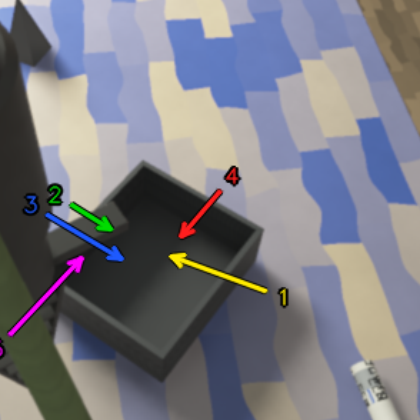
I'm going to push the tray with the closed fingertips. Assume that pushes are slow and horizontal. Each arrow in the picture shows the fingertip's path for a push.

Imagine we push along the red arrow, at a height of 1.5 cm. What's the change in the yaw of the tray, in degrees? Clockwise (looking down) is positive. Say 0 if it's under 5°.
0
